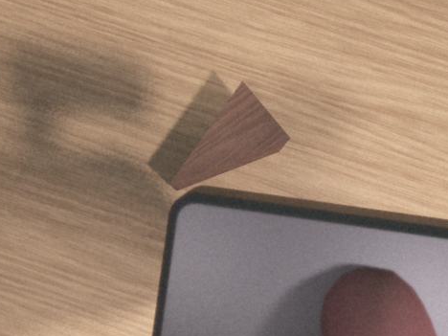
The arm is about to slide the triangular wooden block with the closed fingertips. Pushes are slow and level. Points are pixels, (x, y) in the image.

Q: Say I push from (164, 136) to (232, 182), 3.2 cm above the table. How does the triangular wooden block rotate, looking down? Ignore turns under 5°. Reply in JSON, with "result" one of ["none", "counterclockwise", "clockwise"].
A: {"result": "counterclockwise"}
